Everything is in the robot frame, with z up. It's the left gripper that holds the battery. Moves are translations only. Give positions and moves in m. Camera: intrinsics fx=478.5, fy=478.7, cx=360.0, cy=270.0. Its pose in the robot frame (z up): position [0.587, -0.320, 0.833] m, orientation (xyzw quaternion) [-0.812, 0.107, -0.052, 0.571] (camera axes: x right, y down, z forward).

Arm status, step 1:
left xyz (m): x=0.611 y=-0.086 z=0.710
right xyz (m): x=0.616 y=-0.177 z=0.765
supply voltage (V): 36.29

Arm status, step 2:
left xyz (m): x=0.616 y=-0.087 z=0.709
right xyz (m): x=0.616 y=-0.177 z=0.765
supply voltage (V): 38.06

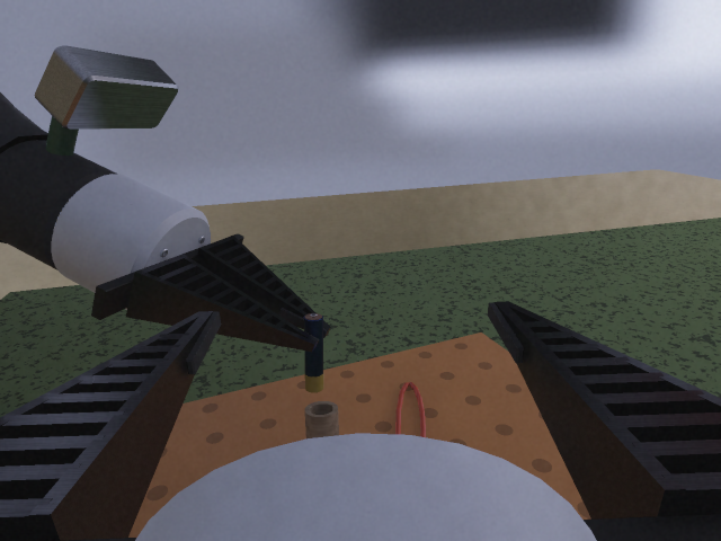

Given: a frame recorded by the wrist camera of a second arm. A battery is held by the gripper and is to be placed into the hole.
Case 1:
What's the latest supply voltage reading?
38.06 V
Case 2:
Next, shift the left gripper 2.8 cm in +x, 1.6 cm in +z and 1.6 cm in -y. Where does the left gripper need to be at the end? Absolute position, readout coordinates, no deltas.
x=0.644 y=-0.103 z=0.725
